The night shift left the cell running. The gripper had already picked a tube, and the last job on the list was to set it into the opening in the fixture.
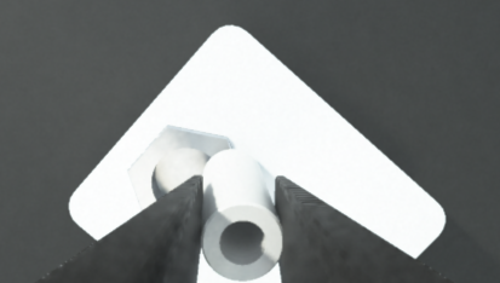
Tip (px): (232, 178)
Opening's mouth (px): (187, 183)
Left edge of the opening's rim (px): (151, 183)
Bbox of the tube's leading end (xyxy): [202, 149, 262, 207]
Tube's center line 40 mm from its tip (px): (240, 228)
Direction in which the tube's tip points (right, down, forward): [-0.01, -0.16, 0.99]
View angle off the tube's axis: 15°
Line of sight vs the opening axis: 15°
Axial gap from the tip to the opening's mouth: 0.4 mm
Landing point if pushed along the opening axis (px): (232, 178)
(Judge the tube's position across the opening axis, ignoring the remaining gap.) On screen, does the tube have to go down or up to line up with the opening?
Down
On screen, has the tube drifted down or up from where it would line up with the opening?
Up
